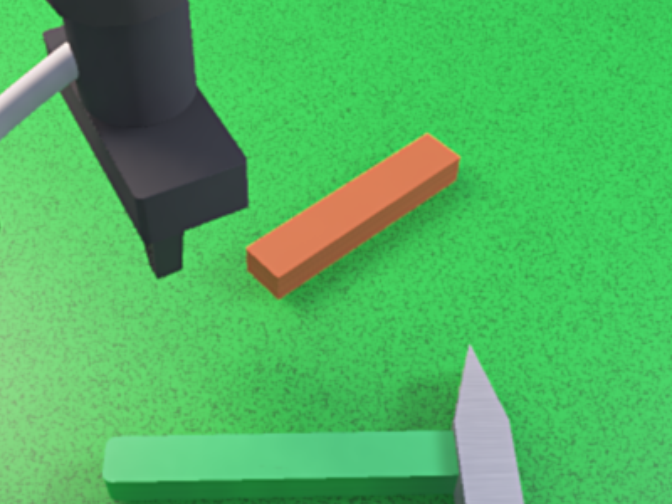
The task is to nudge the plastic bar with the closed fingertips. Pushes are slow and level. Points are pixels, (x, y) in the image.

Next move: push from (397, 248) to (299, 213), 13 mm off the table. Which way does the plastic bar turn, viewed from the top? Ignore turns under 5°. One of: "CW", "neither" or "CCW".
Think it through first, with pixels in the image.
In the image, it goes mostly left.
The center of mass is at (356, 212).
The push's line passes below the center of mass.
Pushing left, below the center of mass, turns it clockwise.
Answer: CW
